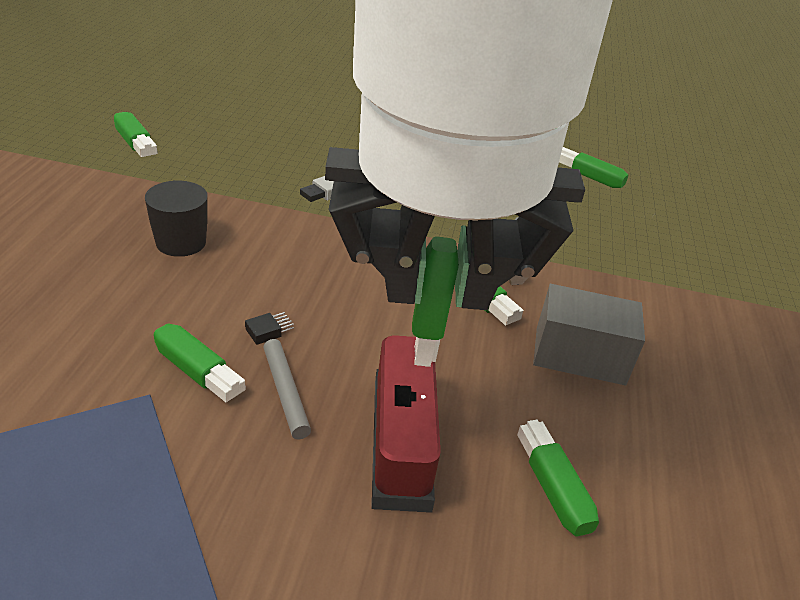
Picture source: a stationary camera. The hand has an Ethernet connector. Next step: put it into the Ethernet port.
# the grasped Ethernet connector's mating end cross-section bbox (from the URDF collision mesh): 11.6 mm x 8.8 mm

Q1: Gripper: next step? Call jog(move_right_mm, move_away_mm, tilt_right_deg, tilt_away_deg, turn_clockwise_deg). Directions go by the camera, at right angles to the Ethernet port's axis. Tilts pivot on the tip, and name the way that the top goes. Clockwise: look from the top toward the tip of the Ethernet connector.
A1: jog(-5.4, -5.3, -1, -3, -2)
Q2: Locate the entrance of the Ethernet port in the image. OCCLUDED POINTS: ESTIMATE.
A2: x=402, y=395
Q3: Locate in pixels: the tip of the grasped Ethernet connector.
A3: x=422, y=357
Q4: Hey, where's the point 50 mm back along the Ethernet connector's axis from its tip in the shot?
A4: x=441, y=256
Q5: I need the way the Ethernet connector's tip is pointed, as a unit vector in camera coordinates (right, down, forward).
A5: [-0.13, 0.80, 0.59]
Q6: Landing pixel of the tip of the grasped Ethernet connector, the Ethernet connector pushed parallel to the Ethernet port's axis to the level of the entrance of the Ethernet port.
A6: x=416, y=389
